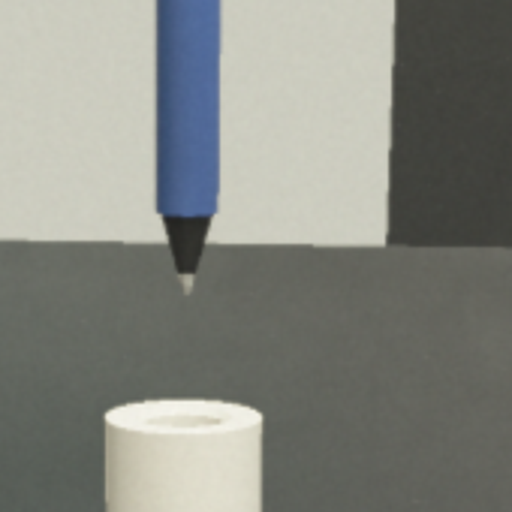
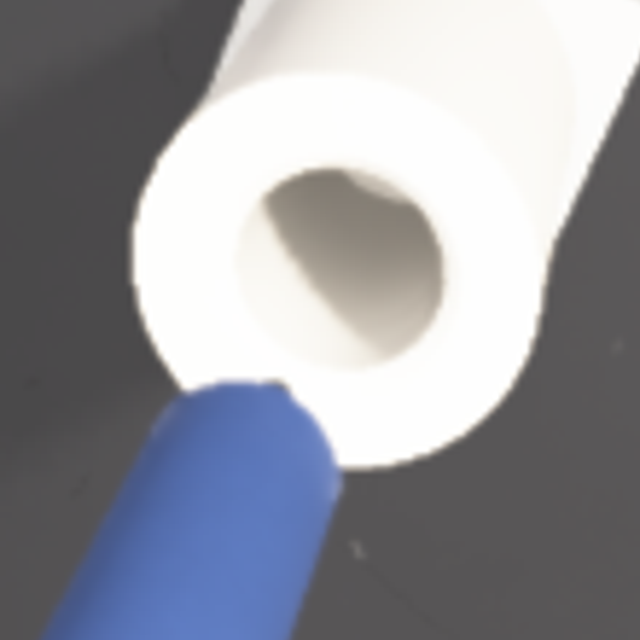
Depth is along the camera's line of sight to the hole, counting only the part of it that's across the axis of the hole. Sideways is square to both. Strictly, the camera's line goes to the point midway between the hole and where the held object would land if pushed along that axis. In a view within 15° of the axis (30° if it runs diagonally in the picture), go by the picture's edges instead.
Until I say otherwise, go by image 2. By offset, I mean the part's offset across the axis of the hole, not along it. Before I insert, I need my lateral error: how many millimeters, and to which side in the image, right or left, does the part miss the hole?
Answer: 0.7 mm, left
